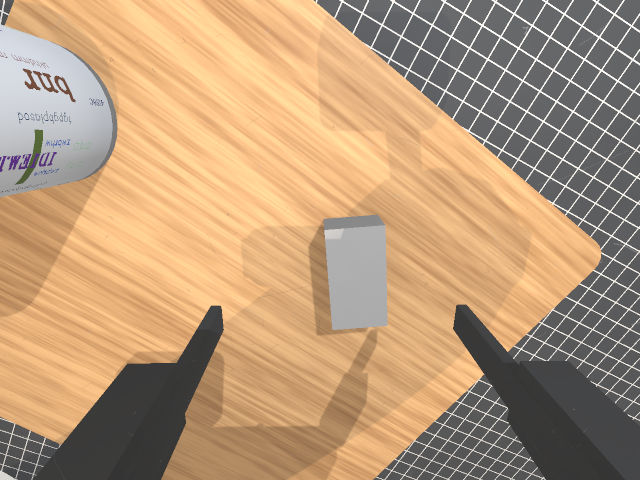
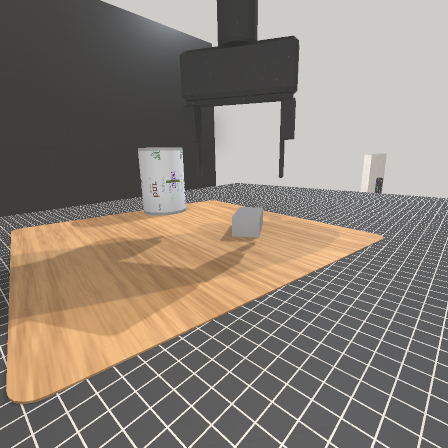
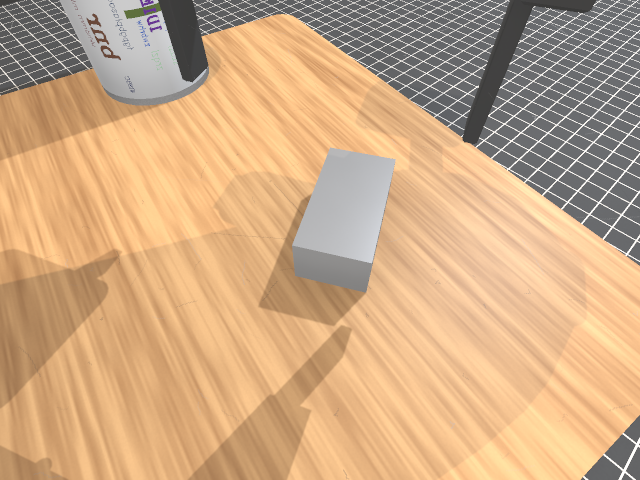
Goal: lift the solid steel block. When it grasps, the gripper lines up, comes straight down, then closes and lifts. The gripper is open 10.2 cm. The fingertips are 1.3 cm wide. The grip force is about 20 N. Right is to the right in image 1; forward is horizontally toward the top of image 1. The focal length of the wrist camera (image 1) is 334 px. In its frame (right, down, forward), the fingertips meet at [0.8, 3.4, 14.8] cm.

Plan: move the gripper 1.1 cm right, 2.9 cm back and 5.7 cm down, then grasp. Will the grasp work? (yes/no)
yes
